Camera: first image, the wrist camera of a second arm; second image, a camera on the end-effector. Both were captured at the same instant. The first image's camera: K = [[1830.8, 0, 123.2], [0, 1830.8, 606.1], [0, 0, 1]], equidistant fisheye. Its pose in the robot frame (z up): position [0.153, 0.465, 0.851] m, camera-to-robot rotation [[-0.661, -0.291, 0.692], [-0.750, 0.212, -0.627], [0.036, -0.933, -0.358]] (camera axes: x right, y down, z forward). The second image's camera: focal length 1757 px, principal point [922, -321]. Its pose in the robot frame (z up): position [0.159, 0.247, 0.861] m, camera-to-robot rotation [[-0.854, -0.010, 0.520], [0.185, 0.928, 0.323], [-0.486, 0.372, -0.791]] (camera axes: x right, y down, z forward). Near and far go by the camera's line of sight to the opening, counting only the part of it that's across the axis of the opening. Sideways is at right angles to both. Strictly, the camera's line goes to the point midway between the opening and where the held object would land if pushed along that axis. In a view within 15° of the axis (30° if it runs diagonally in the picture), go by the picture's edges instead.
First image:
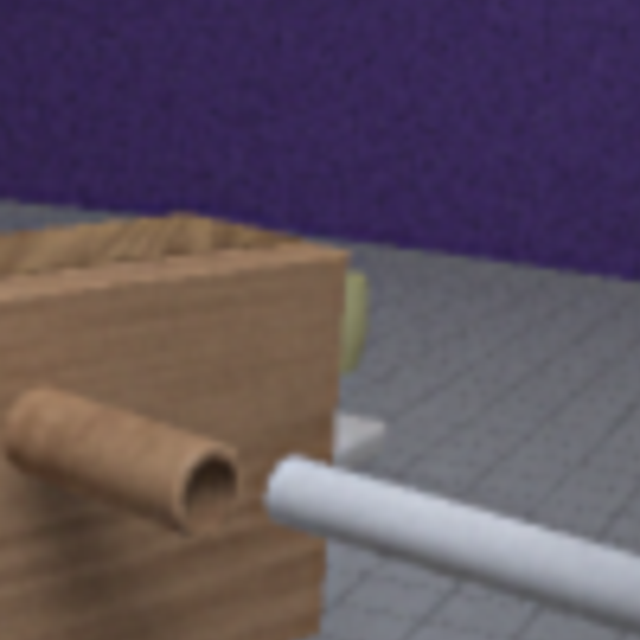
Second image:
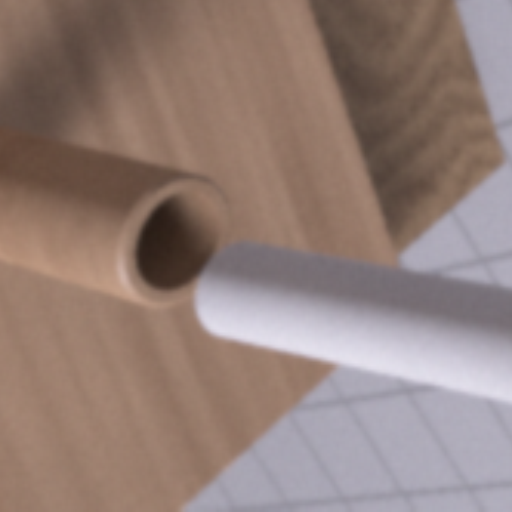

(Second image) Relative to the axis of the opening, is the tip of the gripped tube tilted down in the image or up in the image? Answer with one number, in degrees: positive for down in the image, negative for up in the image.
3
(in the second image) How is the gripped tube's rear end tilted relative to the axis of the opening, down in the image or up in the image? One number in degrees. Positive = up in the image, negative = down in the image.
3
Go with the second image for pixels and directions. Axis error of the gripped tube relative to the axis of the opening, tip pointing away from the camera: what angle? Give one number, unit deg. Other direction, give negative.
4
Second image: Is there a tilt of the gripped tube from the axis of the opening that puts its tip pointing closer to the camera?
no
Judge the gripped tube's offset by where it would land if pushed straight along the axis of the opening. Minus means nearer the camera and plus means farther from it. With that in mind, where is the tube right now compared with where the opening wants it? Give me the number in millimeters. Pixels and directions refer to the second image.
-2.1 mm
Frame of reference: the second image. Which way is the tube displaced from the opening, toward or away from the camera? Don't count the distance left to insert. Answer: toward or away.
toward
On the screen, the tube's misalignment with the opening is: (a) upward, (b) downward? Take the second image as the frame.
(b) downward
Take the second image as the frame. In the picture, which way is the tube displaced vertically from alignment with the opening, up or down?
Down
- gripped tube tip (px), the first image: [288, 491]
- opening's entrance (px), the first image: [210, 492]
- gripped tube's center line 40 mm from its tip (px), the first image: [616, 590]
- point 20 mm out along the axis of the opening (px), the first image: [344, 540]
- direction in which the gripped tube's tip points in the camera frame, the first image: [-0.72, -0.27, 0.64]
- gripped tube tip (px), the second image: [236, 288]
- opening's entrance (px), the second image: [178, 240]
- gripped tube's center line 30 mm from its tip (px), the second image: [497, 341]
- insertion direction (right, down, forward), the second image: [-0.85, -0.01, 0.52]
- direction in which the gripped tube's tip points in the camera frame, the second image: [-0.83, 0.06, 0.55]
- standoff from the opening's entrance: 11.5 mm
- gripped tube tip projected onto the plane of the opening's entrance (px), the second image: [147, 262]
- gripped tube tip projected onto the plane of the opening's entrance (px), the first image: [213, 465]
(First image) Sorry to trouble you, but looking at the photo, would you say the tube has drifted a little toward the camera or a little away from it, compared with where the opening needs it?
toward
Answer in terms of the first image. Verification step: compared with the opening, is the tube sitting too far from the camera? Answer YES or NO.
NO
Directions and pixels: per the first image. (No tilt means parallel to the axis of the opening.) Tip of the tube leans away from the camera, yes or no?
No
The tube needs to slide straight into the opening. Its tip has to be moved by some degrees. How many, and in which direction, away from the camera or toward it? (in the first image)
4 degrees, away from the camera.
